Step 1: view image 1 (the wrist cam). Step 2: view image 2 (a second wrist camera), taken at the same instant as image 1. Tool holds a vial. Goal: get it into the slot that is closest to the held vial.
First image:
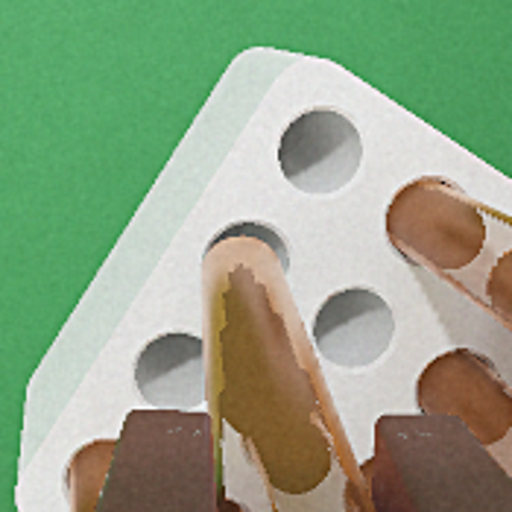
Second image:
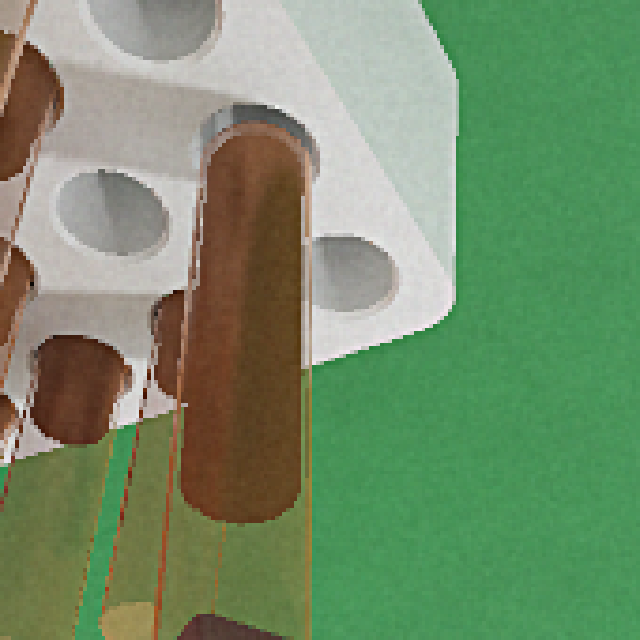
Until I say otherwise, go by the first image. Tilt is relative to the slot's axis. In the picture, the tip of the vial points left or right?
right

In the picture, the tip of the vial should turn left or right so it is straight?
left

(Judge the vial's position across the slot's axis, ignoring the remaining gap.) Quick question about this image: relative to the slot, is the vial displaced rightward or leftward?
It's displaced leftward.
